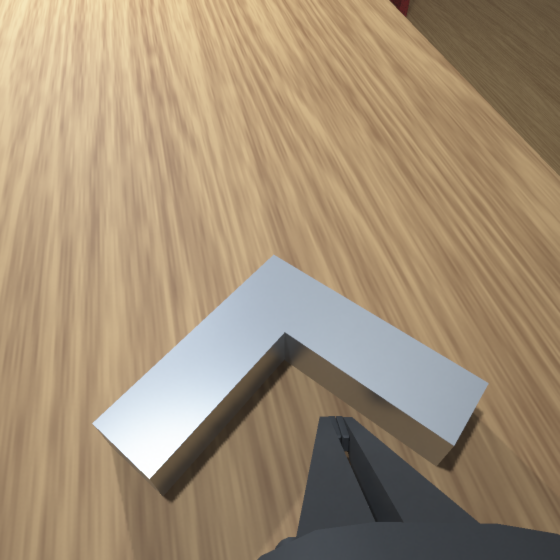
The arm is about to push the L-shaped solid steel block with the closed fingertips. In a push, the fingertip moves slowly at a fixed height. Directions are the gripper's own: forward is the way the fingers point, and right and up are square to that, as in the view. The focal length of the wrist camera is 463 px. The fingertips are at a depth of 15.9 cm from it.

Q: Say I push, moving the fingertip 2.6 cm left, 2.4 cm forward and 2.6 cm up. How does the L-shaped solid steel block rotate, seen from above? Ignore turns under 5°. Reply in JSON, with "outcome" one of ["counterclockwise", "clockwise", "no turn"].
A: {"outcome": "no turn"}

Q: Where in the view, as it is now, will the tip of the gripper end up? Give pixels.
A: [261, 332]

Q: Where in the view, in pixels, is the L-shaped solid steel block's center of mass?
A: [288, 365]

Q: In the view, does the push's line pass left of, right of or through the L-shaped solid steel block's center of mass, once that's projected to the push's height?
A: Through it

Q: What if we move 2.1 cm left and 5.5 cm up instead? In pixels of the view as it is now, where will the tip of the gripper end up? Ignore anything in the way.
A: [275, 261]

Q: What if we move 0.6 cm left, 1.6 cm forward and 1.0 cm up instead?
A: [314, 381]
